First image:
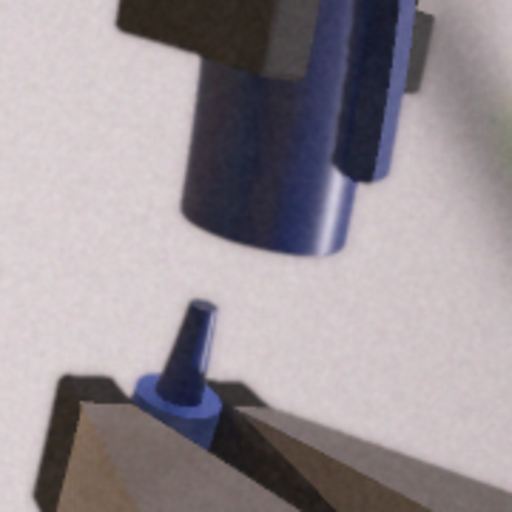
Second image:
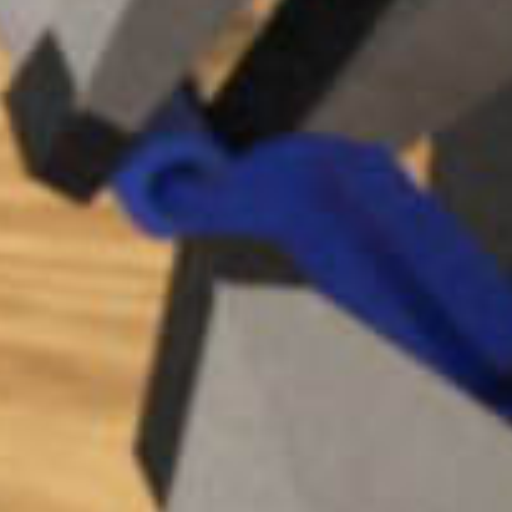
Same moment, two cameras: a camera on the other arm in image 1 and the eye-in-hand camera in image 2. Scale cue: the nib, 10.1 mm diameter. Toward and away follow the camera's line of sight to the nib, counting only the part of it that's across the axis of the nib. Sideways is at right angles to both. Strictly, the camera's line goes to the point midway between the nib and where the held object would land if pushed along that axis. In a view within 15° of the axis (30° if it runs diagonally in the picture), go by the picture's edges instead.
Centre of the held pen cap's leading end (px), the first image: x=262, y=227
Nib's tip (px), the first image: x=204, y=304
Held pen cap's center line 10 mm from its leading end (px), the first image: x=281, y=113
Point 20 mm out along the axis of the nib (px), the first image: x=251, y=95
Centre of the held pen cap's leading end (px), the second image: x=291, y=236
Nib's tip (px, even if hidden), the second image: x=214, y=242
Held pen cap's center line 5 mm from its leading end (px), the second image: x=318, y=272
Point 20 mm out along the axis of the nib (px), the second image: x=306, y=379
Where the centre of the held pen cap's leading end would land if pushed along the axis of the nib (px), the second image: x=247, y=179
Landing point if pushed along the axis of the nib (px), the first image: x=234, y=329
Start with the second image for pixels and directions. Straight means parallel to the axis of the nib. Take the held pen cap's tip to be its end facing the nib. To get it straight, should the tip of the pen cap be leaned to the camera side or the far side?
Lean it 3° to the far side.
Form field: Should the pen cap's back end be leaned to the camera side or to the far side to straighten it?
The back end should be leaned 3° to the camera side.
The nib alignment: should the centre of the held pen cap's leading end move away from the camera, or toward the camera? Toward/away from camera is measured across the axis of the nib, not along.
Away
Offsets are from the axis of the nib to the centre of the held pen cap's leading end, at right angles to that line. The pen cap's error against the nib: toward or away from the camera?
Toward
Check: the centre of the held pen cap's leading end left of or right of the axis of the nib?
Right
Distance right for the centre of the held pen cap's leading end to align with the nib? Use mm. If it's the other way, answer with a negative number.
-5
